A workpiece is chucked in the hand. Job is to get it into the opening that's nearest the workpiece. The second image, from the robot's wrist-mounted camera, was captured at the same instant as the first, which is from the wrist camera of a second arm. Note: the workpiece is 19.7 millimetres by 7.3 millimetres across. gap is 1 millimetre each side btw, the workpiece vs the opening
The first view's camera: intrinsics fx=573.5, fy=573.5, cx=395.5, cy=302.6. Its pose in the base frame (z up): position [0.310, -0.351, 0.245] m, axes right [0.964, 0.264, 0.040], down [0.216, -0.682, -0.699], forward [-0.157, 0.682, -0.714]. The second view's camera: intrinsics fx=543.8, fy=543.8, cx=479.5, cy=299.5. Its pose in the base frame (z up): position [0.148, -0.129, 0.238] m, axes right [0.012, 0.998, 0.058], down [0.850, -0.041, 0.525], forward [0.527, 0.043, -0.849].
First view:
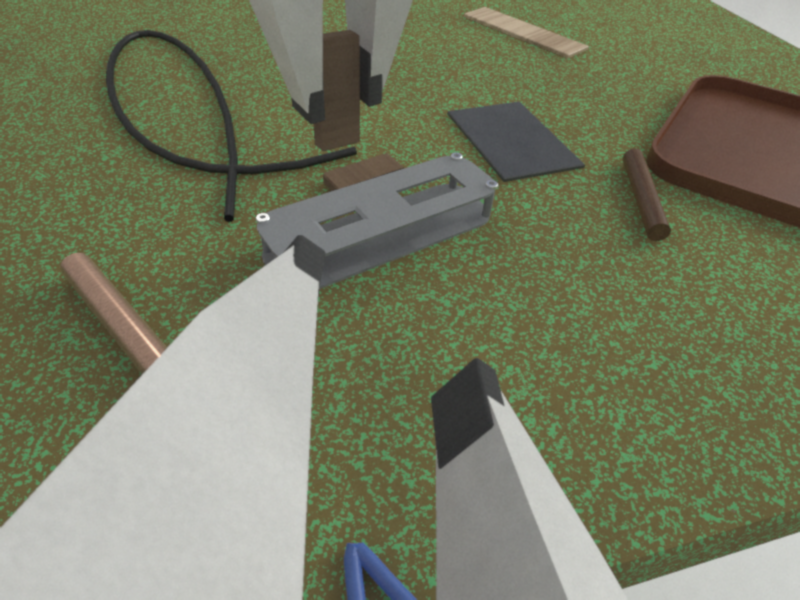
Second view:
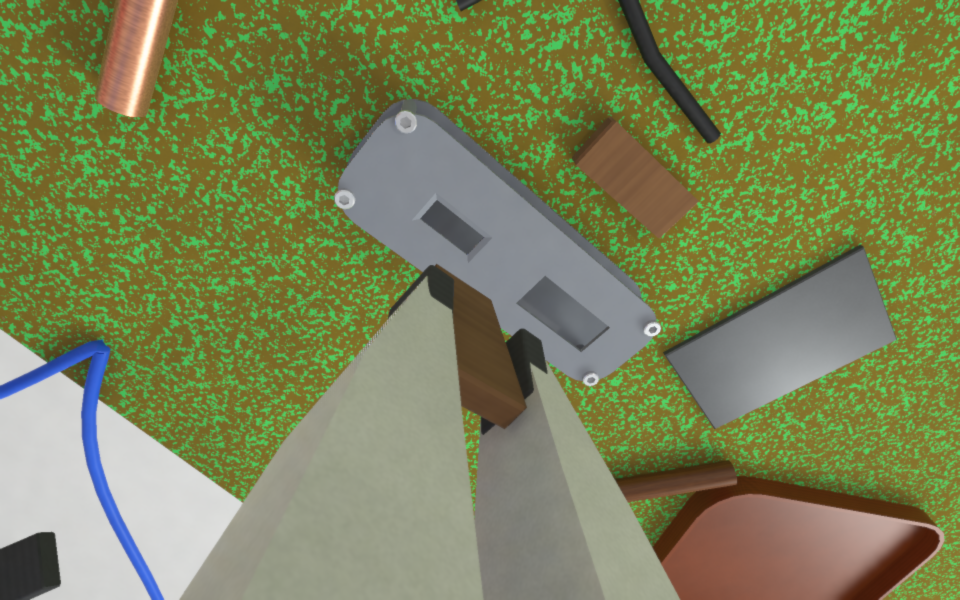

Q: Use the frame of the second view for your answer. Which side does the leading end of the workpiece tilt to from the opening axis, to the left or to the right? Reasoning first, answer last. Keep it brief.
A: Leading end at (456, 290)
30 mm back along its center line: (470, 351)
If it were straight, that would be at (458, 355)
The difference has a component of 11.4 px to the right
At about 4.28 px/mm, that's 11.4 / 4.28 = 2.7 mm
Its tail end leans asin(2.7 / 30) = 5° that way, so its leading end points to the left
Answer: left
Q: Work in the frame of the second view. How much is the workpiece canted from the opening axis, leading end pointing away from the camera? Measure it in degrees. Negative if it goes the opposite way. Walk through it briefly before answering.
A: Leading end at (456, 290)
30 mm back along its center line: (470, 351)
If it were straight, that would be at (458, 355)
The difference has a component of 2.8 px nearer to the camera
At about 3.41 px/mm, that's 2.8 / 3.41 = 0.8 mm
Its tail end leans asin(0.8 / 30) = 2° that way, so its leading end points further from the camera
Answer: 2
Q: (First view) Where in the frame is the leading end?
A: (337, 145)
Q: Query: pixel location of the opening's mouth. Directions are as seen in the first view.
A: (340, 219)
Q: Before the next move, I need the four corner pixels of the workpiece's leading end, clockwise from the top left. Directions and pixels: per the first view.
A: (317, 146), (351, 138), (357, 143), (323, 151)
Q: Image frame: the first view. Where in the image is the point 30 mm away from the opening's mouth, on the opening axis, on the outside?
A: (339, 168)
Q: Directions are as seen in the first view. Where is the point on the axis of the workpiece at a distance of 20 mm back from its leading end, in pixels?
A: (336, 102)
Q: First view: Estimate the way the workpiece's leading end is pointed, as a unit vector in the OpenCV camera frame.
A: [-0.04, 0.76, 0.65]
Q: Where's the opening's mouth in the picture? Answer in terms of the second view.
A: (452, 229)
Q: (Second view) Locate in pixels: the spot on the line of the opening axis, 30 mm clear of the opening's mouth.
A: (454, 270)
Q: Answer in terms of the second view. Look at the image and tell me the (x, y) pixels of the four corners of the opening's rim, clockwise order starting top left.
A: (436, 200), (484, 238), (467, 256), (419, 220)
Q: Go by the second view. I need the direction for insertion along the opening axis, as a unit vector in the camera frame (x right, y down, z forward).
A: [-0.06, -0.53, 0.85]
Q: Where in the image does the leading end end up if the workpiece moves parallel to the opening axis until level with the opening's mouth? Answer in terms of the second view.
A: (453, 227)
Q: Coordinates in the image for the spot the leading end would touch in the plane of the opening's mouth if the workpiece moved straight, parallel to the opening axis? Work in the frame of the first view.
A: (340, 218)
